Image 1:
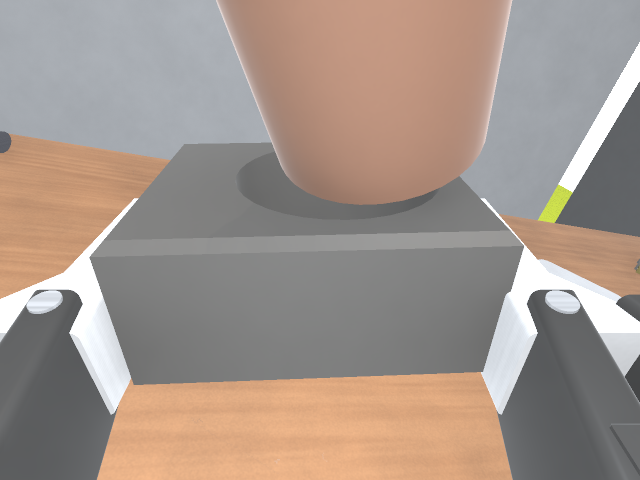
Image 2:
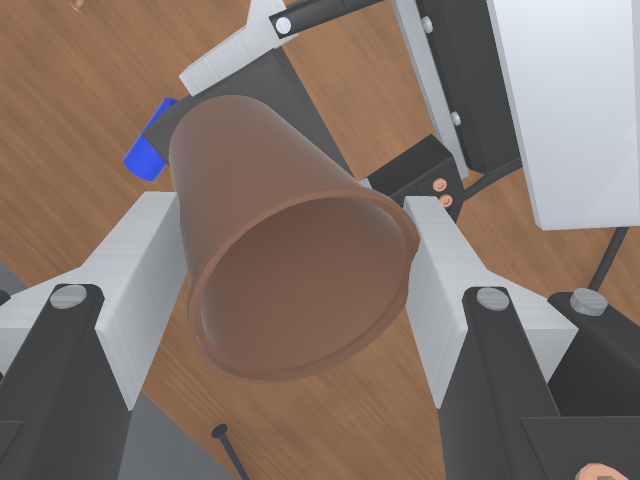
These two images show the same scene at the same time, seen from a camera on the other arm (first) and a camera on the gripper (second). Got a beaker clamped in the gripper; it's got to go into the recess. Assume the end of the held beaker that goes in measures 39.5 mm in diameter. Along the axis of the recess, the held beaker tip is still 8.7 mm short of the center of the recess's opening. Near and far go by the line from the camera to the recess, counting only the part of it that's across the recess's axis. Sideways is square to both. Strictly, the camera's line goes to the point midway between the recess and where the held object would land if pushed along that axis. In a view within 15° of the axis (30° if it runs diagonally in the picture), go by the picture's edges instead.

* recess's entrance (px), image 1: (337, 173)
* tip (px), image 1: (377, 132)
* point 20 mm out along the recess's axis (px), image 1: (339, 69)
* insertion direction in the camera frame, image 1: [0.00, 0.86, 0.50]
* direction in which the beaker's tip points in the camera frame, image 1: [0.19, 0.65, 0.74]
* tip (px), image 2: (233, 157)
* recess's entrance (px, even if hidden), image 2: (247, 166)
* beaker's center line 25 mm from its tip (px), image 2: (254, 193)
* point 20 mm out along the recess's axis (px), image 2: (239, 193)
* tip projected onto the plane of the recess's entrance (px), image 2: (237, 146)
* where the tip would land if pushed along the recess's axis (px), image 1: (374, 175)

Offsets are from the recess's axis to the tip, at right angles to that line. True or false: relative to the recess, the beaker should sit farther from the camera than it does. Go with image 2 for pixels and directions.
True

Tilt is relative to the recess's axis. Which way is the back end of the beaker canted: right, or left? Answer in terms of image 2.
It's canted right.
